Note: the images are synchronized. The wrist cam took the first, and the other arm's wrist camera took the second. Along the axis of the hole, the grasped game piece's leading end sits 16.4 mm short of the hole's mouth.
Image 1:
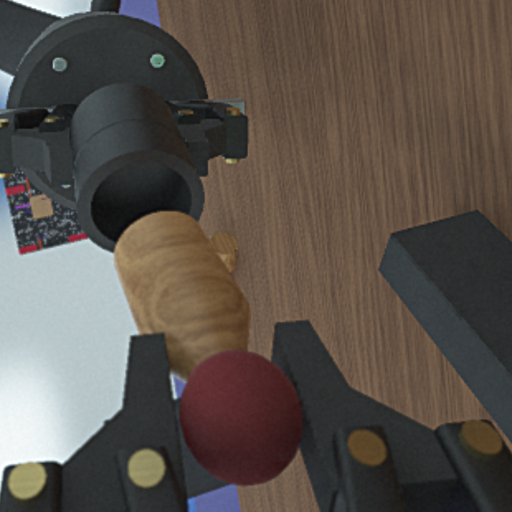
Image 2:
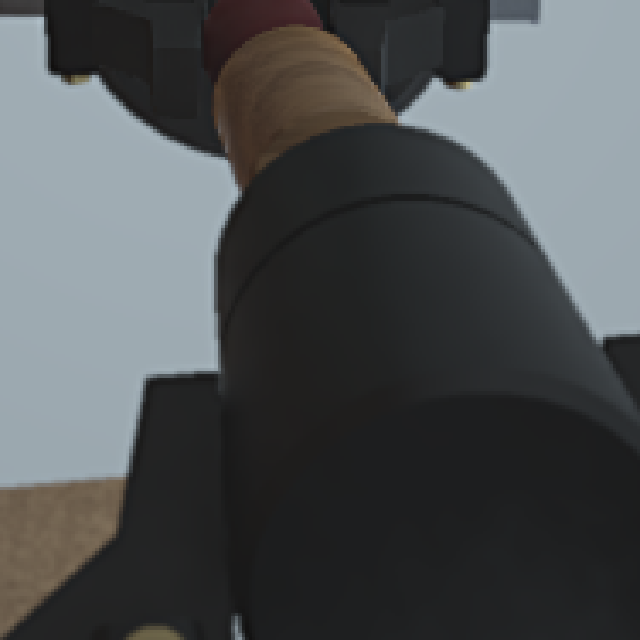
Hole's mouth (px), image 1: [141, 206]
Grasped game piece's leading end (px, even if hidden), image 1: [159, 250]
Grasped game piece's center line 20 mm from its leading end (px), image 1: [192, 316]
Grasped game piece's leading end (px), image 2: [335, 190]
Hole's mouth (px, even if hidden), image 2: [371, 270]
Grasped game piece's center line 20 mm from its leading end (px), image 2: [295, 110]
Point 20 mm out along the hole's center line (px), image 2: [343, 176]
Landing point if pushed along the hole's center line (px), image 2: [358, 269]
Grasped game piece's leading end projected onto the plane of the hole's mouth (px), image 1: [147, 204]
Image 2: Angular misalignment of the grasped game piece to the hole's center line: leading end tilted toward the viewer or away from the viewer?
Away
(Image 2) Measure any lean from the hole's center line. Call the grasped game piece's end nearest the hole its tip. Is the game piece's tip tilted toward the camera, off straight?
No.
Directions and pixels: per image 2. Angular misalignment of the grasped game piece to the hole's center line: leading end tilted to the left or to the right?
Right
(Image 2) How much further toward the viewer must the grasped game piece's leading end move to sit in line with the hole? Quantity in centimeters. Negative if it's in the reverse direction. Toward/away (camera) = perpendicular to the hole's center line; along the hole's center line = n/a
-0.05
